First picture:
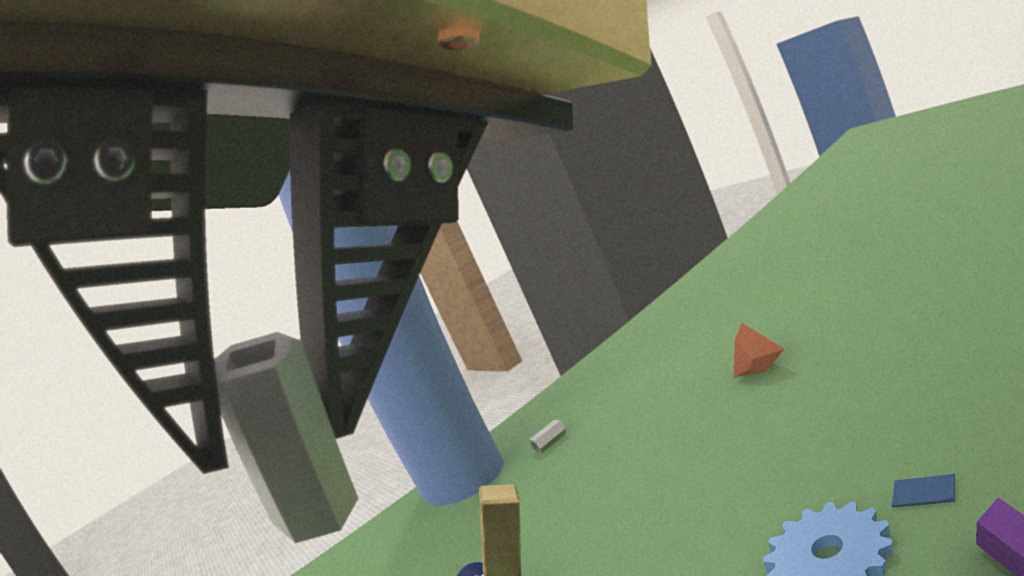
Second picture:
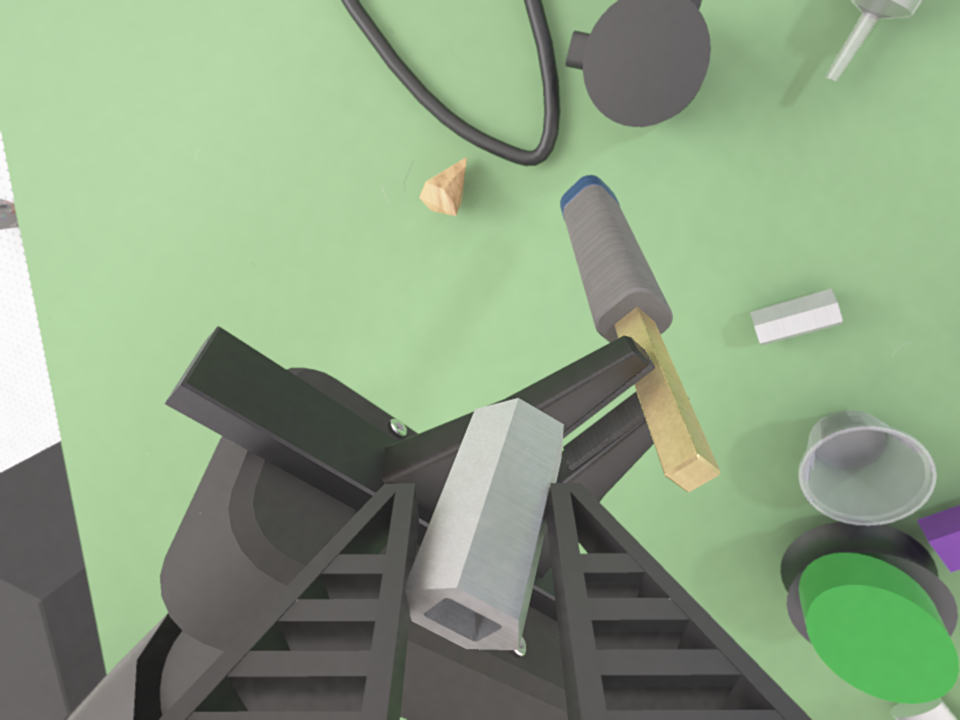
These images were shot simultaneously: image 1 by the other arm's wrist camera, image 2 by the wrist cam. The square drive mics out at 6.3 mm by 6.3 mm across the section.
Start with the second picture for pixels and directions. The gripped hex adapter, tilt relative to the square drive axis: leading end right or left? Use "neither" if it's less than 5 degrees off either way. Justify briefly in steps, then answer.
Leading end at (519, 432)
20 mm back along its center line: (479, 562)
If it were straight, that would be at (529, 562)
The difference has a component of 49.3 px left
At about 8.76 px/mm, that's 49.3 / 8.76 = 5.6 mm
Its tail end leans asin(5.6 / 20) = 16° that way, so its leading end points right
So: right

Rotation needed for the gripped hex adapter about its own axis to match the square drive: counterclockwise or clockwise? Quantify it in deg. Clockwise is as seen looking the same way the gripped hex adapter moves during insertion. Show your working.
Across its leading end, its midline runs from (478, 409) to (559, 455)
Matched to the square drive, that would run from (485, 403) to (551, 460)
So it's rolled about 14° counterclockwise
So: 14 degrees clockwise

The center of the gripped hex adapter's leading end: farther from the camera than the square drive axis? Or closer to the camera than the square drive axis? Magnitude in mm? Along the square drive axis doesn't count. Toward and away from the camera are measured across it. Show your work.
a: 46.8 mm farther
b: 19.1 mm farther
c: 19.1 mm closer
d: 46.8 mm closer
The second picture: leading end at (519, 432), square drive at (693, 476)
The first picture: leading end at (315, 512), square drive at (498, 492)
Let g be the gap along the axis, d the offset away from the second picture's camera, and s the offset to the right in the second picture
s ≈ -22.7 mm
In the second picture it looks -12.0 mm out along the axis: 0.79 g + 0.6 d + 0.09 s = -12.0
In the first picture it looks -27.4 mm across the axis (right is positive): 0.89 d + 0.46 s = -27.4
Solving: g = 1.9 mm, d = -19.1 mm
So: c
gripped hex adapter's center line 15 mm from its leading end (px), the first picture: (280, 431)
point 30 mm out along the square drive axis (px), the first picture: (493, 311)
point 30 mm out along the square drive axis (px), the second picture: (774, 685)
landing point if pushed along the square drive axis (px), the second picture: (518, 422)
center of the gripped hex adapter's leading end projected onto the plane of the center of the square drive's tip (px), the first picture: (317, 523)

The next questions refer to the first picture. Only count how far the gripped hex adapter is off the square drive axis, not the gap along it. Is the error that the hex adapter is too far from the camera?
No

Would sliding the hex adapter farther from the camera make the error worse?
No
